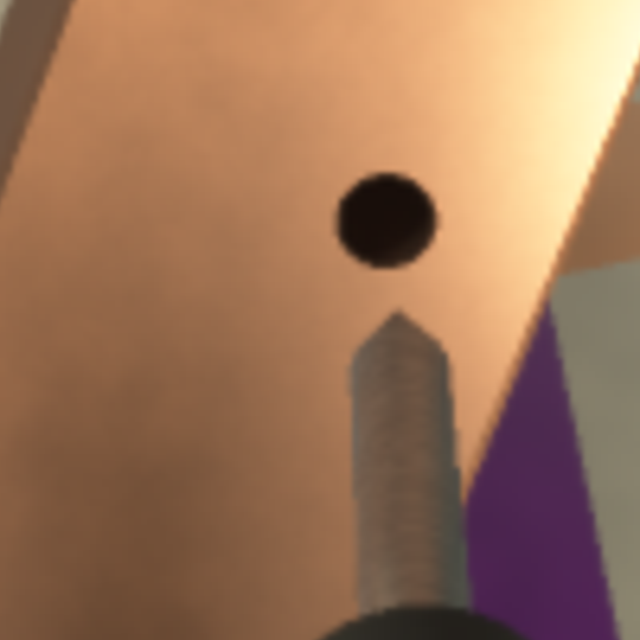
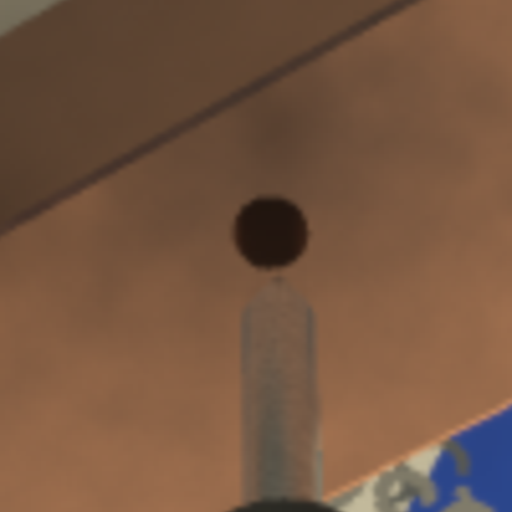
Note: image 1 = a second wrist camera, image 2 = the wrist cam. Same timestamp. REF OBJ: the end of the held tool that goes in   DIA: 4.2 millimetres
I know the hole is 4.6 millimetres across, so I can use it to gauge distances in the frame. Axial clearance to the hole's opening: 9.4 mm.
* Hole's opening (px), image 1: (386,221)
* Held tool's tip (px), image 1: (397,317)
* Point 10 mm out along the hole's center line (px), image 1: (394,298)
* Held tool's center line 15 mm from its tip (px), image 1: (405,455)
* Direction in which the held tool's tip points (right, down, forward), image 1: [-0.02, -0.34, 0.94]
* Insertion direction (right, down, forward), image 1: [-0.03, -0.33, 0.94]
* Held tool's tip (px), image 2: (278,280)
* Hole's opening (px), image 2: (270,233)
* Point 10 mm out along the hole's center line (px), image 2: (268,299)
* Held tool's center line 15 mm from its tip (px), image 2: (280,387)
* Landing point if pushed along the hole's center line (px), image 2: (280,218)
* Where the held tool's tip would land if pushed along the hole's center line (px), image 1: (389,243)

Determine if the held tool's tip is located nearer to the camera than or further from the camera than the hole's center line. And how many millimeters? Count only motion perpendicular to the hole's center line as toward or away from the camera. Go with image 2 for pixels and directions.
0.9 mm nearer

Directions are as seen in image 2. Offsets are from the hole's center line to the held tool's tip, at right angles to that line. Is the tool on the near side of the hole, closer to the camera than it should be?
Yes

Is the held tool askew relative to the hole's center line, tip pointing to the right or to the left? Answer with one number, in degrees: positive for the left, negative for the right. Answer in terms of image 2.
+1
